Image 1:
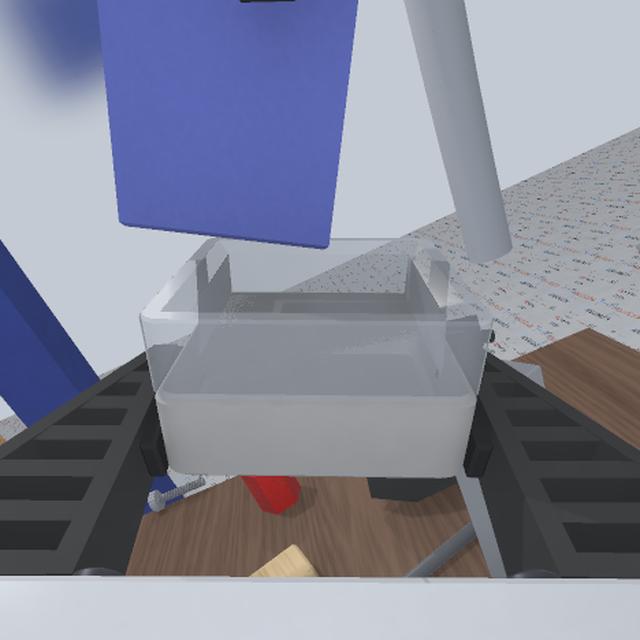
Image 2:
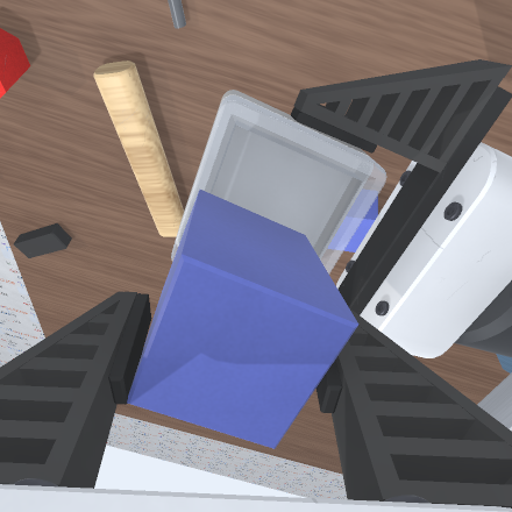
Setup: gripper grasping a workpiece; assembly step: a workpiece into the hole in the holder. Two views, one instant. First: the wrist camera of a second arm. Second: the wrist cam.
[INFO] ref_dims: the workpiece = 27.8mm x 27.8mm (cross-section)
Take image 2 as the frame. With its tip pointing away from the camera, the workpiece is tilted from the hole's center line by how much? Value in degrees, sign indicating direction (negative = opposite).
5.8

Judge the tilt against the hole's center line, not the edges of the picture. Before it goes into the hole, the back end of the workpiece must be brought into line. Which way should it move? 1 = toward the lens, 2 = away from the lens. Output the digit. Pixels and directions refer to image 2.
2

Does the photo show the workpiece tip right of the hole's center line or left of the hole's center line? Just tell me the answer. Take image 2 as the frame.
left

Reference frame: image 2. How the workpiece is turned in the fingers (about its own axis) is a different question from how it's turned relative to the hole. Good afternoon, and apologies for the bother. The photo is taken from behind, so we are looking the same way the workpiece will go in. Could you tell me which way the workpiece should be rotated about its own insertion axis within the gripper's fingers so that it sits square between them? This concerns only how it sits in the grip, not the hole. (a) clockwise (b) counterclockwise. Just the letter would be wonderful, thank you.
b

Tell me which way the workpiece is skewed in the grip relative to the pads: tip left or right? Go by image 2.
left

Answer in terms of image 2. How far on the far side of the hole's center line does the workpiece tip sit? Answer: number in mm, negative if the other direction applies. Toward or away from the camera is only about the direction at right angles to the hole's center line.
7.5

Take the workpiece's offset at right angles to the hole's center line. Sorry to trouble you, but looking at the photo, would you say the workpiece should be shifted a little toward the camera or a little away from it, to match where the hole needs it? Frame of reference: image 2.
toward

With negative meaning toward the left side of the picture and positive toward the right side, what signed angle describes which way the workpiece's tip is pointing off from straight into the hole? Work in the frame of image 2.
-1.8°

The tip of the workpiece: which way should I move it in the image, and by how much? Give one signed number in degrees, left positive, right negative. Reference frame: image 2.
-1.8°
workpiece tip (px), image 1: (242,220)
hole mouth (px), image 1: (317,268)
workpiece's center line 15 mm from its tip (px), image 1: (245,109)
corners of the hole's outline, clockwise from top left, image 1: (227,242), (409,243), (451,308), (180,306)
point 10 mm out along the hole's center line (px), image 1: (317,197)
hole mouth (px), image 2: (271,221)
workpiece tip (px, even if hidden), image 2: (231,263)
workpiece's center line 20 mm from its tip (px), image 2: (232,295)
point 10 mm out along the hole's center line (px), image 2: (275,237)
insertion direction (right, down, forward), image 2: [0.02, -0.60, 0.80]
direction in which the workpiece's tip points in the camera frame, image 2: [0.00, -0.52, 0.86]
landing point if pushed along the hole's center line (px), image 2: (231,253)
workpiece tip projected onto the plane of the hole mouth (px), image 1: (244,257)
